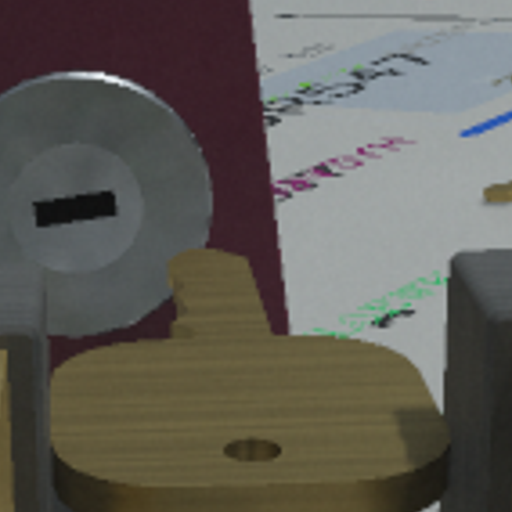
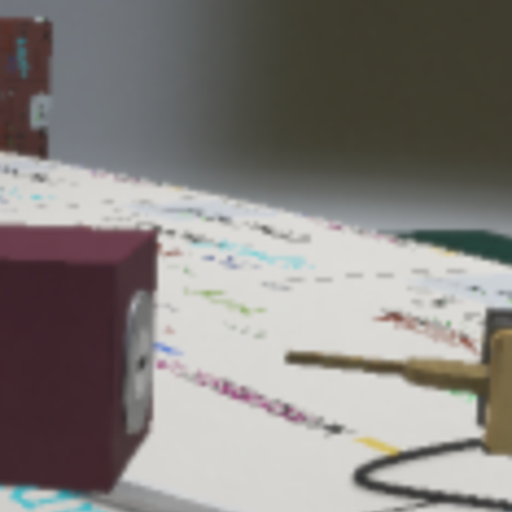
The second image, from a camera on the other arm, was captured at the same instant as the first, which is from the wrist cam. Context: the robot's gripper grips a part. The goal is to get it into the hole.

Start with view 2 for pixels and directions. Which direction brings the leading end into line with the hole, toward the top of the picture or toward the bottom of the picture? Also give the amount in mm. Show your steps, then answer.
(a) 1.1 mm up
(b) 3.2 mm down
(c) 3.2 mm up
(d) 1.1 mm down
Leading end at (285, 356), hole at (142, 363)
Gap along the axis ≈ 27.5 mm
Pushed straight in, it lands at (152, 347)
Its miss has a component of 15.8 px toward the top of the picture
Scale that way ≈ 4.9 px/mm
Offset = 15.8 / 4.9 = 3.2 mm
Answer: b
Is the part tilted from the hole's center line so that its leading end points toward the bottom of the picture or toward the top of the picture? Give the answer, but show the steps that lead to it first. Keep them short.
Leading end at (285, 356)
30 mm back along its center line: (432, 372)
If it were straight, that would be at (432, 368)
The difference has a component of 4.3 px toward the bottom of the picture
At about 4.84 px/mm, that's 4.3 / 4.84 = 0.9 mm
Its back end leans asin(0.9 / 30) = 2° that way, so its leading end points toward the top of the picture
Answer: Up
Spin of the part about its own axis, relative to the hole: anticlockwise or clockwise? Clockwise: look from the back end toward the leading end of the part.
Clockwise
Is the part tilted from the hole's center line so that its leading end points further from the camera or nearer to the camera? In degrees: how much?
Nearer, 2 degrees
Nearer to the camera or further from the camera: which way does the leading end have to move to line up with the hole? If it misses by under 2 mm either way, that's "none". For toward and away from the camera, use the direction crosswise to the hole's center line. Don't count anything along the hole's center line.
Nearer
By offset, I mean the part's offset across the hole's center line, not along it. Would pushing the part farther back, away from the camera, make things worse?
Yes
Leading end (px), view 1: (198, 261)
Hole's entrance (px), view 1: (75, 208)
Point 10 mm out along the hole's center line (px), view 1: (74, 234)
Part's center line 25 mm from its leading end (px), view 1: (223, 360)
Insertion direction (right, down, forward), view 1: [0.09, -0.36, 0.93]
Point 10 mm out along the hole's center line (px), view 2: (191, 366)
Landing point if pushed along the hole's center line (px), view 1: (183, 187)
